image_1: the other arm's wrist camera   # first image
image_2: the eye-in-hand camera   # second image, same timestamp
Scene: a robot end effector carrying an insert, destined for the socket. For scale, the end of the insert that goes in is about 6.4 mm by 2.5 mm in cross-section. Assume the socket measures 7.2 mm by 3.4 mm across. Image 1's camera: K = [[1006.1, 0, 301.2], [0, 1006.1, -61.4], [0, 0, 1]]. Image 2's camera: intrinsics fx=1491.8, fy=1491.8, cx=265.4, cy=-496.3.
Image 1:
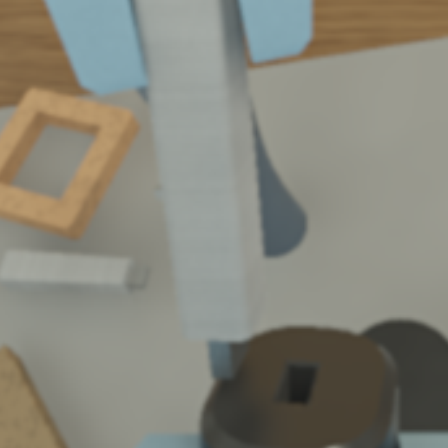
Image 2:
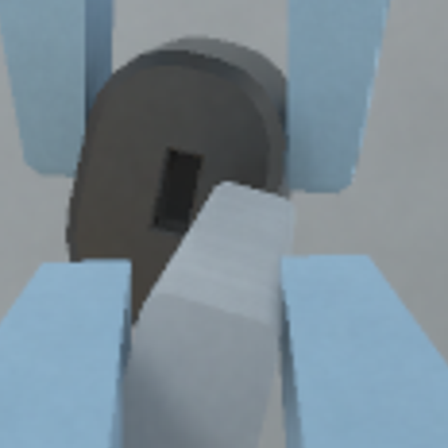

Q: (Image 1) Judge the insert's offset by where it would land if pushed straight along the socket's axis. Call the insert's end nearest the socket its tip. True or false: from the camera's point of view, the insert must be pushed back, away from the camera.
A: False
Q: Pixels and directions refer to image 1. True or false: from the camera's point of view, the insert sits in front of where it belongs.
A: False
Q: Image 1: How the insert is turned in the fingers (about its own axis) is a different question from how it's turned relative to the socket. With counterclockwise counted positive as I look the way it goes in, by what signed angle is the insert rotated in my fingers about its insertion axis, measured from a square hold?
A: -15°
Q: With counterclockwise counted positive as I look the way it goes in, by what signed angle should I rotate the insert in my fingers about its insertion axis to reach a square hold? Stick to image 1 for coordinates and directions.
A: 15°
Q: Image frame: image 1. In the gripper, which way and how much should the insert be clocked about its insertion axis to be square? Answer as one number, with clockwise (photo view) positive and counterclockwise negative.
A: -15°
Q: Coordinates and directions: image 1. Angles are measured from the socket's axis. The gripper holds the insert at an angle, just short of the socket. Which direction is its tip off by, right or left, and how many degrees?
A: Right, 4 degrees
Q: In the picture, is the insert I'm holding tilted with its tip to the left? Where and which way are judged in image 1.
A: No
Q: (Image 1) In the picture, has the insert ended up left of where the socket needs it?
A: Yes
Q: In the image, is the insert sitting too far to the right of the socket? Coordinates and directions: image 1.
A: No
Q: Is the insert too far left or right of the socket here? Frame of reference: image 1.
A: left
